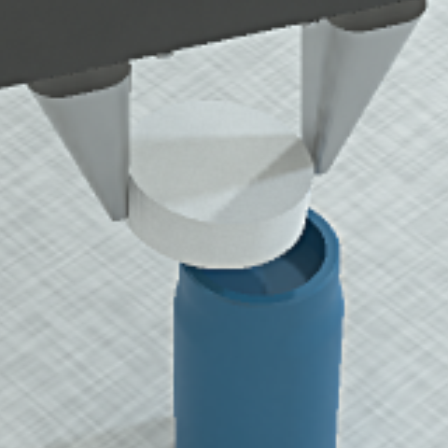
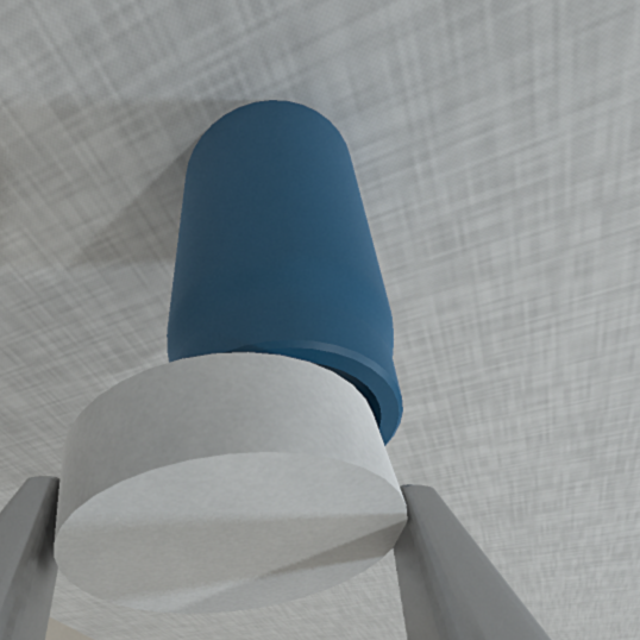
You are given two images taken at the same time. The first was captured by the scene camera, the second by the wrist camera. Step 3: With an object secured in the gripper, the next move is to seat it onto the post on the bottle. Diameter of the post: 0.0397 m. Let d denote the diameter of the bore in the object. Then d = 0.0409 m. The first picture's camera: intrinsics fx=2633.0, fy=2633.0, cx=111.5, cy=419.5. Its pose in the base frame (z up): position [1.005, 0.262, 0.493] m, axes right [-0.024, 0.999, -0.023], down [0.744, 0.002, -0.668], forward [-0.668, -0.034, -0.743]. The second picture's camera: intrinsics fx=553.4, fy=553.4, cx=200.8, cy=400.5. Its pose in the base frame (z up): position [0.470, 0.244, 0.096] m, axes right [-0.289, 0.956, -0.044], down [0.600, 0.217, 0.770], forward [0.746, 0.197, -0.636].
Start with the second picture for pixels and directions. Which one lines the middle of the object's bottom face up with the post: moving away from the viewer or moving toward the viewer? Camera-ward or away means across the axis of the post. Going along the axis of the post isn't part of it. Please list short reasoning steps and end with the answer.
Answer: The second picture: leading end at (220, 460), post at (282, 426)
The first picture: leading end at (211, 206), post at (260, 248)
Let g be the gap along the axis, d the offset away from the second picture's camera, and s the offset to the right in the second picture
s ≈ -10.0 mm
In the second picture it looks 4.5 mm out along the axis: 0.8 g + 0.6 d + 0.04 s = 4.5
In the first picture it looks 10.0 mm out along the axis: 0.72 g - 0.64 d + 0.28 s = 10.0
Solving: g = 11.5 mm, d = -7.1 mm
Final answer: away
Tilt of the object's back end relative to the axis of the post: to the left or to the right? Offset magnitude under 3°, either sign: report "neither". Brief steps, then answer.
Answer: Leading end at (220, 460)
10 mm back along its center line: (227, 520)
If it were straight, that would be at (218, 521)
The difference has a component of 9.4 px to the right
At about 7.25 px/mm, that's 9.4 / 7.25 = 1.3 mm
Its back end leans asin(1.3 / 10) = 7° that way, so its leading end points to the left
Final answer: right
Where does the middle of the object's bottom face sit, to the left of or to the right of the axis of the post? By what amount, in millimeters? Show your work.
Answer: Leading end at (220, 460), post at (282, 426)
Gap along the axis ≈ 11.4 mm
Pushed straight on, it lands at (221, 401)
Its miss has a component of 60.4 px to the left
Scale that way ≈ 6.03 px/mm
Offset = 60.4 / 6.03 = 10.0 mm
Final answer: 10.0 mm left
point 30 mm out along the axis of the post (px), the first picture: (262, 158)
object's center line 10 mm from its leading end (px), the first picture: (217, 175)
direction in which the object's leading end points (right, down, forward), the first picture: [-0.10, 0.70, 0.71]
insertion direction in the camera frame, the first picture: [0.02, 0.67, 0.74]
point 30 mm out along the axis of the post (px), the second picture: (293, 603)
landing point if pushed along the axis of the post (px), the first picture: (211, 240)
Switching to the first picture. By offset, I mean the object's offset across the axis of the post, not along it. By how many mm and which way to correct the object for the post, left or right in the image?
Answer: 12.0 mm right
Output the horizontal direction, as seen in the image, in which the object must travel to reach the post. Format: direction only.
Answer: right
